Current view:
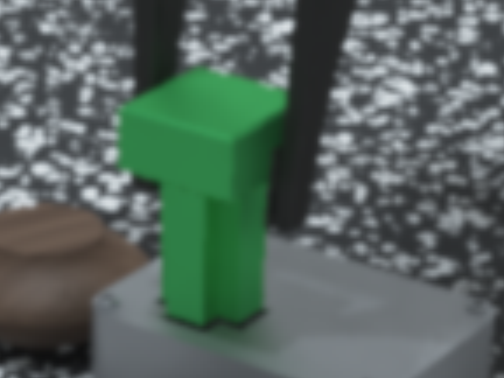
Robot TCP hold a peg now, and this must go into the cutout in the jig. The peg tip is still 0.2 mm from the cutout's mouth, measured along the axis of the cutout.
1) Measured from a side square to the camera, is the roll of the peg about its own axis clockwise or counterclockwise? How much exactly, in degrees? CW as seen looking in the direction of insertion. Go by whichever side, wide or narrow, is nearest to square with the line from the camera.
Clockwise, 35°
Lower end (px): (211, 304)
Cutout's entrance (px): (212, 305)
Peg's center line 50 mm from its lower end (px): (214, 121)
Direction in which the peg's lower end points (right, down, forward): [0.00, 0.89, 0.46]
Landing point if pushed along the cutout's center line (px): (211, 305)
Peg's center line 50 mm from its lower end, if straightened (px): (215, 121)
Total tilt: 0°
